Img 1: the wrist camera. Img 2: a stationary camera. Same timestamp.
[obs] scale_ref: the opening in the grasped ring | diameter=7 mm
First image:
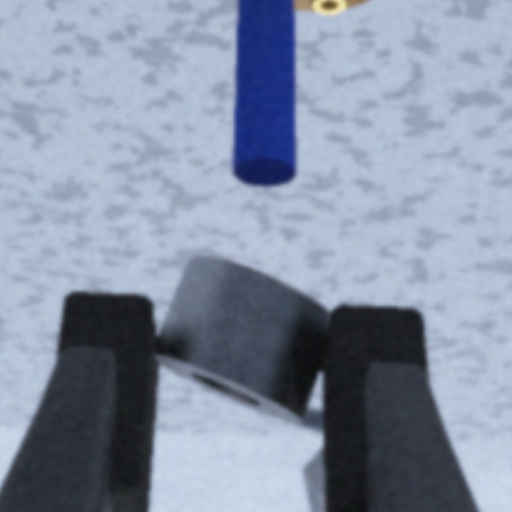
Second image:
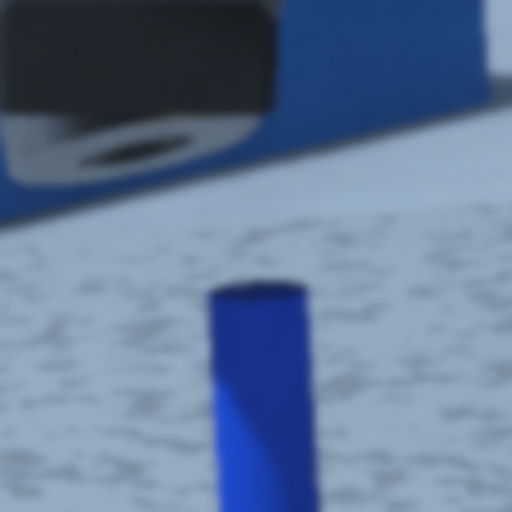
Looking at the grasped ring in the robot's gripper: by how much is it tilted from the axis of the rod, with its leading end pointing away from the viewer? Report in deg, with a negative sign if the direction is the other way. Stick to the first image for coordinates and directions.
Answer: -9
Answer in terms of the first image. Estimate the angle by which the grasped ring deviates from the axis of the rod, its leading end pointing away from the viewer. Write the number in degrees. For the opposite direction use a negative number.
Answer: -9
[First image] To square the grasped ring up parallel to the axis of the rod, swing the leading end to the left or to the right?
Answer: left
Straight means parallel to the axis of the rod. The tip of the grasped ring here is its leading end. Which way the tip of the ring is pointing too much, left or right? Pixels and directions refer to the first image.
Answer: It points too much to the right.
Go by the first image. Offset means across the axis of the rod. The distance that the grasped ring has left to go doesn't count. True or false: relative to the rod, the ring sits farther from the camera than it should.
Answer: True
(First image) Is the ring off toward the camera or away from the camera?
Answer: away from the camera
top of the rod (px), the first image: [264, 172]
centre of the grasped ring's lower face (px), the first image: [261, 288]
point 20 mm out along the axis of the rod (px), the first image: [262, 392]
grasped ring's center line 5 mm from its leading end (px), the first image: [243, 340]
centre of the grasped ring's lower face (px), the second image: [136, 152]
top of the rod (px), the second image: [257, 290]
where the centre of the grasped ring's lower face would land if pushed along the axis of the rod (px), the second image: [145, 297]
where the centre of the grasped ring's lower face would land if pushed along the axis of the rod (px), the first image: [262, 203]
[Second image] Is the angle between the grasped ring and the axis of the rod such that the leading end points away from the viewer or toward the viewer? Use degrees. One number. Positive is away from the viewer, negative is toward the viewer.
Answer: -20
